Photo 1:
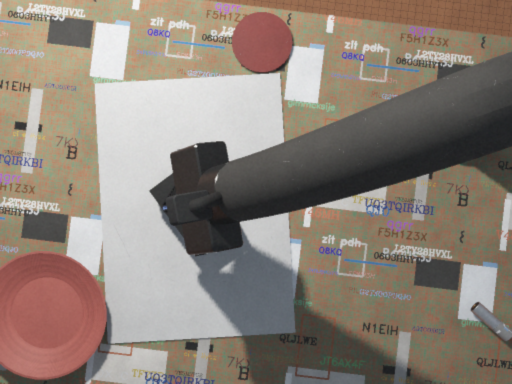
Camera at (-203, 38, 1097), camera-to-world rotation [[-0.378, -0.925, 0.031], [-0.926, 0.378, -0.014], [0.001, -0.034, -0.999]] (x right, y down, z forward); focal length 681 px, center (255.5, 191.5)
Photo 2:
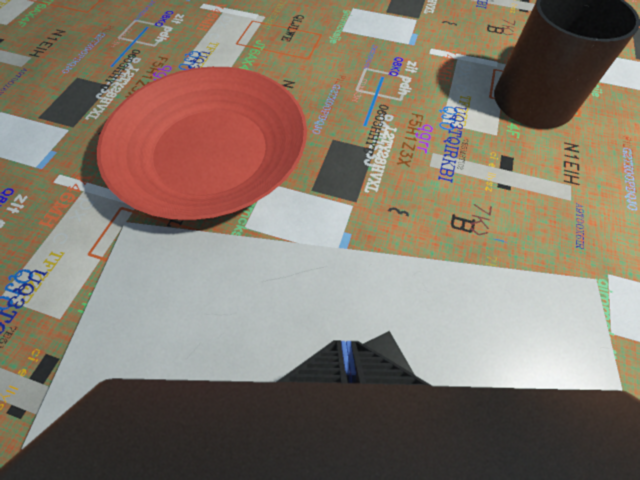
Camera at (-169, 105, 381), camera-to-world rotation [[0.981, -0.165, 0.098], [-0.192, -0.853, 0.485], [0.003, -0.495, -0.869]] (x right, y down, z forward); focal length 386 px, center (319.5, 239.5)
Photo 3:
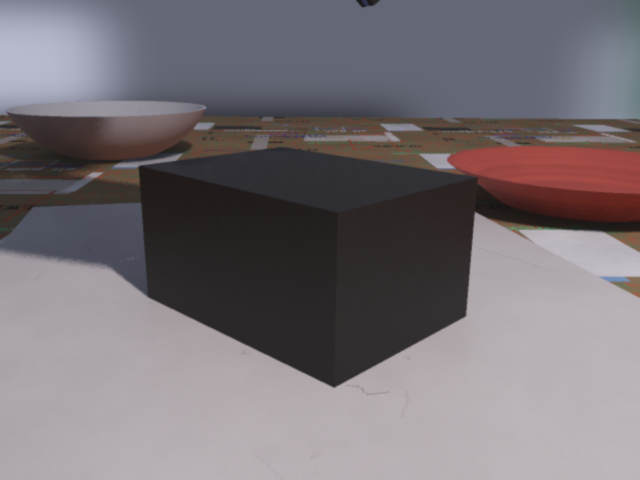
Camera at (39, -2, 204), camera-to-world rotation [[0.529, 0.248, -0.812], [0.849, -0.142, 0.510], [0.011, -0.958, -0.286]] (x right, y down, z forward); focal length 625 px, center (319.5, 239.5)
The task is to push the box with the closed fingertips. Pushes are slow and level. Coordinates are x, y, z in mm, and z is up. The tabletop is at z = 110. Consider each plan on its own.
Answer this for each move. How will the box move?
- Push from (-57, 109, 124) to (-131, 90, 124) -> It slides, and turns clockwise by about 40° (seen from above).
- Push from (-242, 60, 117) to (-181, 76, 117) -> It slides, and turns counterclockwise by about 15° (seen from above).
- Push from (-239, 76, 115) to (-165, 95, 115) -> It slides, and turns counterclockwise by about 25° (seen from above).
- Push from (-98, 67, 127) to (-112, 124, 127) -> It slides, and turns counterclockwise by about 30° (seen from above).
